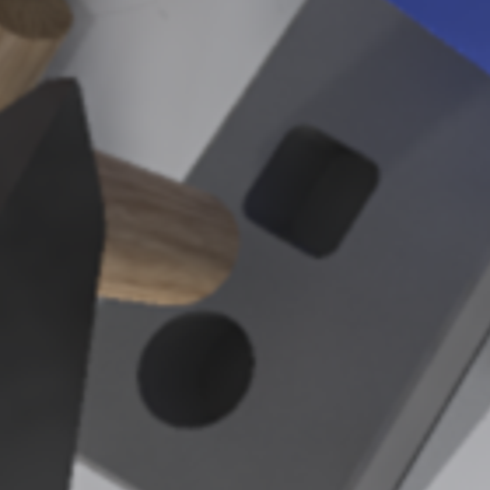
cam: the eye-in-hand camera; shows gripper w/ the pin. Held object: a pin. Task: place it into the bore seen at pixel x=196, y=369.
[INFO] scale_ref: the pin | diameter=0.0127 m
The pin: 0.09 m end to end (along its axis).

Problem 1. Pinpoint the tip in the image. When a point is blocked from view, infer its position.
(180, 246)
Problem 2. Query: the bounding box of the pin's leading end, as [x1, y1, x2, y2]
[120, 188, 239, 304]
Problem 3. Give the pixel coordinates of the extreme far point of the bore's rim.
(139, 357)
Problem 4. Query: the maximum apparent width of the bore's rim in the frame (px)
126 px
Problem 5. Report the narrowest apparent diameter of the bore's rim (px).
111 px
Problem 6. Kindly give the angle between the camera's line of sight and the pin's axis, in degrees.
17°
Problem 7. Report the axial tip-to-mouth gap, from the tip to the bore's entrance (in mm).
11.3 mm
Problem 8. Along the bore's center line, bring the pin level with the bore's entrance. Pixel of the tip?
(213, 256)
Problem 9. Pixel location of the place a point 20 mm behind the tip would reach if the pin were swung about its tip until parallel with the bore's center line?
(110, 224)
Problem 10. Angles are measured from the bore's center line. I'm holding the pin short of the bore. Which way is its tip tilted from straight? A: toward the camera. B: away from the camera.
B
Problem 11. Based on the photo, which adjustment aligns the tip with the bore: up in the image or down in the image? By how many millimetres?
down, 12.6 mm
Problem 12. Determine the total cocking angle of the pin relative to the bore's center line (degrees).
3°
